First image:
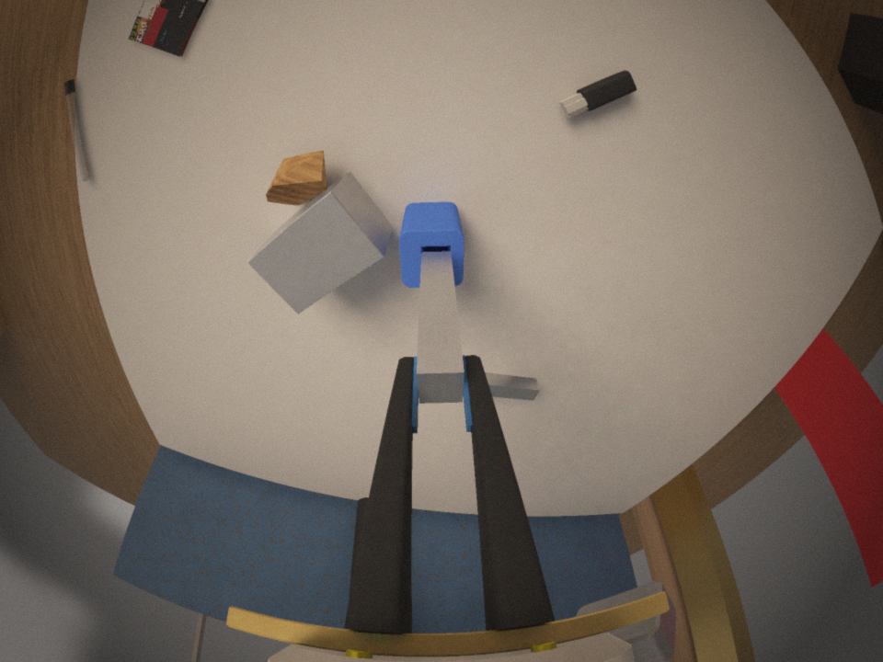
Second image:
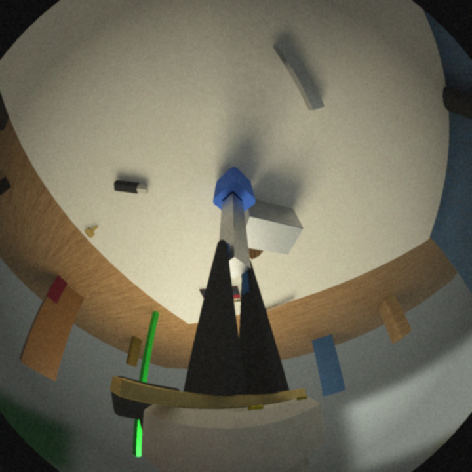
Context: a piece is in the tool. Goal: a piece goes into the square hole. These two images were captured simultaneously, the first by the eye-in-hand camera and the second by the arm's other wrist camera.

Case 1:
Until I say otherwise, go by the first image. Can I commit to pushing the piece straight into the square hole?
Yes. It's lined up and straight, so guide it straight in.
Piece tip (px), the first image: (436,264)
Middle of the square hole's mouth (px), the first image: (436,259)
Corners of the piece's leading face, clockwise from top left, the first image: (421,252), (450,251), (450,276), (422,277)
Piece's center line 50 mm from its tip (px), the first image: (438,317)
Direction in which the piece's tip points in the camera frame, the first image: [-0.03, -0.63, 0.77]
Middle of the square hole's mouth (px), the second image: (232,200)
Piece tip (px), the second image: (232,202)
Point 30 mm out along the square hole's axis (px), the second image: (232,214)
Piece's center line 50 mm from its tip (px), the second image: (233,230)
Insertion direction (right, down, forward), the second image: [-0.03, -0.63, 0.77]
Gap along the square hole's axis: 6.2 mm
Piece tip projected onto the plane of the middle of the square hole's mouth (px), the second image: (232,200)
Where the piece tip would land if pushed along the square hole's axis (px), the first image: (436,259)
